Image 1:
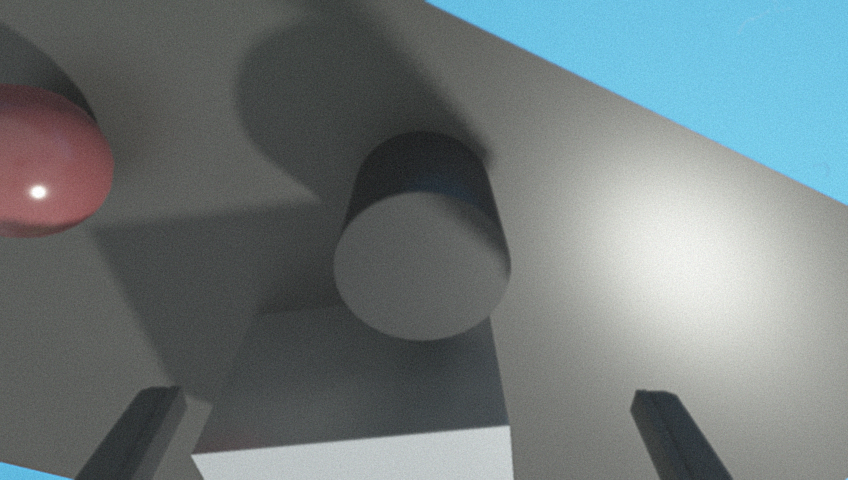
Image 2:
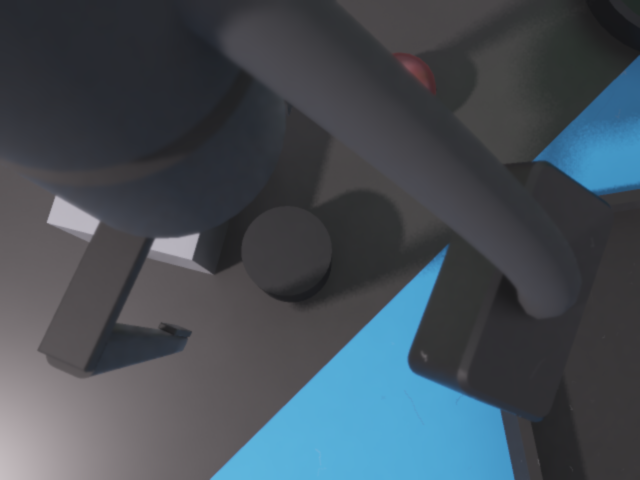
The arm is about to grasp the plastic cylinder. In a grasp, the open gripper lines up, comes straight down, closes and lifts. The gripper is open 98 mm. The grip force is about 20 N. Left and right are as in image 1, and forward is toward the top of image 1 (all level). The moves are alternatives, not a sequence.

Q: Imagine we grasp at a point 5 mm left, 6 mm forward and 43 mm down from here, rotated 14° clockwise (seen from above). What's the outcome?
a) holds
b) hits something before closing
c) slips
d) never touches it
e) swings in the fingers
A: c

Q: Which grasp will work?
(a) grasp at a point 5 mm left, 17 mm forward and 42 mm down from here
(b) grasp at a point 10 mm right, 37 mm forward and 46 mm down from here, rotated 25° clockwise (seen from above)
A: (a)

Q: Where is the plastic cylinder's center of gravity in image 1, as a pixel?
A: (422, 230)

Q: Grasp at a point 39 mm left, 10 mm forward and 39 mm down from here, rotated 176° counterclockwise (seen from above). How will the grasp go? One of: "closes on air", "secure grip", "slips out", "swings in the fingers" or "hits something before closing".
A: hits something before closing

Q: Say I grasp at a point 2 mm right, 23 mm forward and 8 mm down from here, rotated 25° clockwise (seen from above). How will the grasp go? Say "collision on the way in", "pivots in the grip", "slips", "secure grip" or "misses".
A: misses

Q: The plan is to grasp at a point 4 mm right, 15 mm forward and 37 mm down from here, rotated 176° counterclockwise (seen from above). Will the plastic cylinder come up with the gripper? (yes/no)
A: yes

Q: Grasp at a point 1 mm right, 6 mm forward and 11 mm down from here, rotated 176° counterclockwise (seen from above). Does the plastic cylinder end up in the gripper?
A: No.

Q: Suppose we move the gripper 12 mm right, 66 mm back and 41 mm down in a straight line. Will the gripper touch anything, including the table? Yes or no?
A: Yes

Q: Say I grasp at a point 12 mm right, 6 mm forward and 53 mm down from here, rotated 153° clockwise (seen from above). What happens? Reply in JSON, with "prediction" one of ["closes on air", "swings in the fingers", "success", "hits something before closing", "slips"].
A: {"prediction": "hits something before closing"}

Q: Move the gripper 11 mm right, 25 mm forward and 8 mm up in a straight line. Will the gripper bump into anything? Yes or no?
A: No

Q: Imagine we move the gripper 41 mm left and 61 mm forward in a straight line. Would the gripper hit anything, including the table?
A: No
